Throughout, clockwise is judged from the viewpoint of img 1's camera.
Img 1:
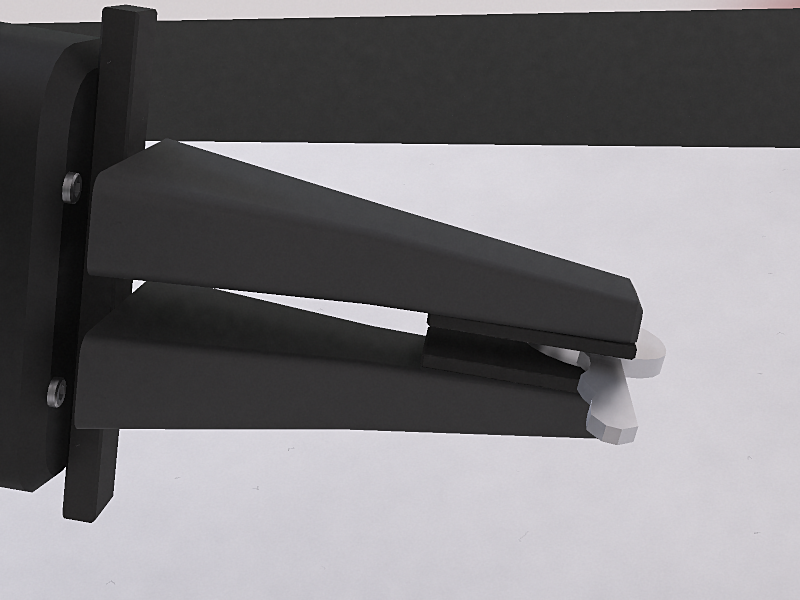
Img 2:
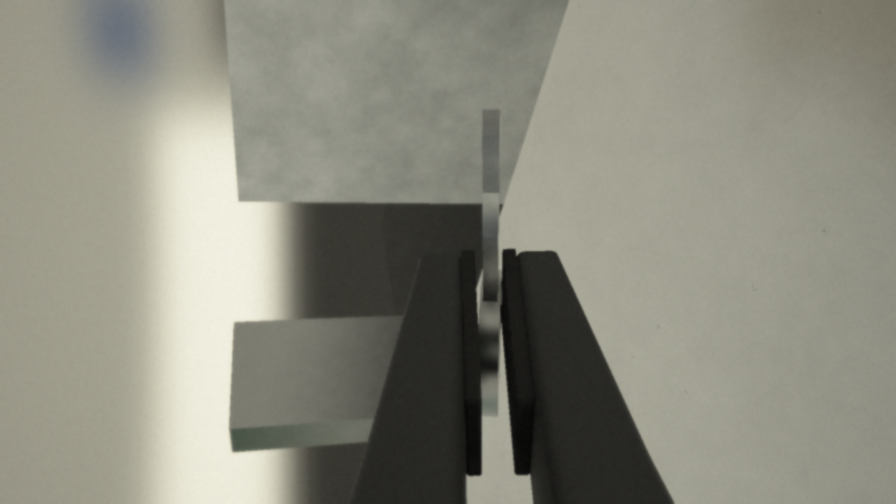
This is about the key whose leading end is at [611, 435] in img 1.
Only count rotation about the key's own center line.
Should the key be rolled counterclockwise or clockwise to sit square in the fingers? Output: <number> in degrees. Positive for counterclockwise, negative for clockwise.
5
